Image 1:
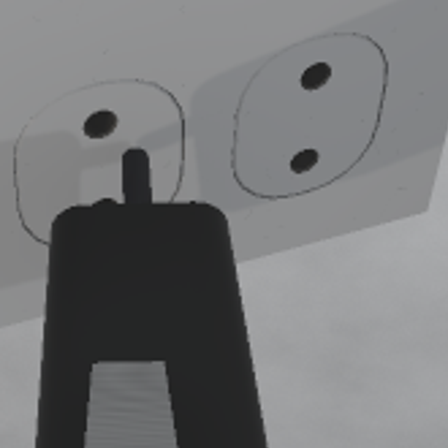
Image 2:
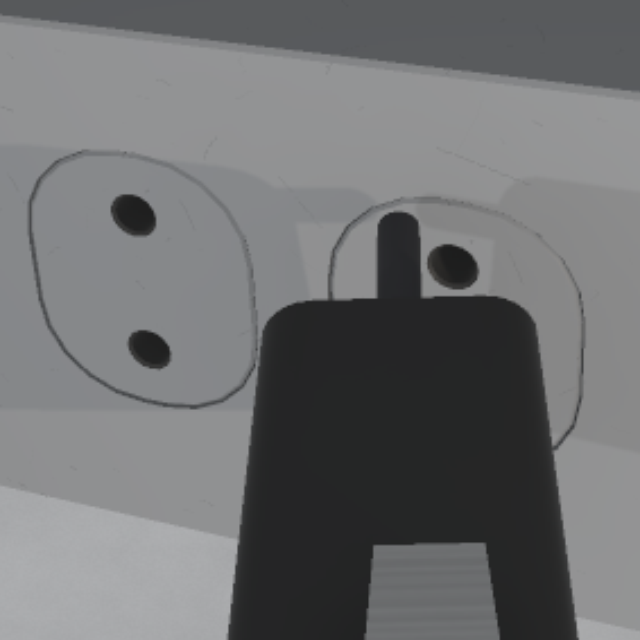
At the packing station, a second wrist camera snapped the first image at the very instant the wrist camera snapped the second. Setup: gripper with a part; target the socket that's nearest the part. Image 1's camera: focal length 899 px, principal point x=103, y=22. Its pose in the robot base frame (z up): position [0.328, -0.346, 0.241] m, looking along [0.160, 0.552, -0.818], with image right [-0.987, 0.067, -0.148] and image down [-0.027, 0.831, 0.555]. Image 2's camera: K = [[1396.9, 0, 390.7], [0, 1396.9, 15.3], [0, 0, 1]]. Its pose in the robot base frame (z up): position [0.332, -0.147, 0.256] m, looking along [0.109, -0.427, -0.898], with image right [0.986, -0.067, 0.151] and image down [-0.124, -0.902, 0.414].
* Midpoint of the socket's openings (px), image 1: x=102, y=169
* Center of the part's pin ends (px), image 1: x=136, y=202
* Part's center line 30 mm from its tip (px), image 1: x=143, y=347
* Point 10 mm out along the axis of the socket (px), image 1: x=121, y=211
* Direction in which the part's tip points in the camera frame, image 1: [0.00, -0.49, 0.87]
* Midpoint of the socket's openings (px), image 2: x=453, y=339
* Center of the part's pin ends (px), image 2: x=401, y=296
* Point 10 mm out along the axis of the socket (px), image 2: x=427, y=398
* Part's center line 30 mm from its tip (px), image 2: x=404, y=522
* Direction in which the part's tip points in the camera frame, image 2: [0.00, -0.49, 0.87]
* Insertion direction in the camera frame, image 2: [0.30, -0.41, 0.86]
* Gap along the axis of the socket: 3 mm
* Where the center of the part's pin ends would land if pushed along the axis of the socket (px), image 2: x=408, y=282
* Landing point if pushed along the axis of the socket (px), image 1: x=131, y=191
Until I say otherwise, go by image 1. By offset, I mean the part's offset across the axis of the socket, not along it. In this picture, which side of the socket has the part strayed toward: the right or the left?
It has strayed toward the right.
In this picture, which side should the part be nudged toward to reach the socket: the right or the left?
It should be nudged toward the left.
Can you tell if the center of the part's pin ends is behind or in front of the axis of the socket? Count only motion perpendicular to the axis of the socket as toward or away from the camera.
Behind
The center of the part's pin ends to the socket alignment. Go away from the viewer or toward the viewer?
Toward
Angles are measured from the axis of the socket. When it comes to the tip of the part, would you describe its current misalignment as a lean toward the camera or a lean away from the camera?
Away
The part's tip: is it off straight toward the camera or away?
Away, by 10°.
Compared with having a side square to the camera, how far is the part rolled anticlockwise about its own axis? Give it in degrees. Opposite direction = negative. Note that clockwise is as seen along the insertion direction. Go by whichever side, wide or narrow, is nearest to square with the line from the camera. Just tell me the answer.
-1
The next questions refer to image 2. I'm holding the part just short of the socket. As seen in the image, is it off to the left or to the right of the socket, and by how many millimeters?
To the left, 7 mm
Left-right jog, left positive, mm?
-7 mm
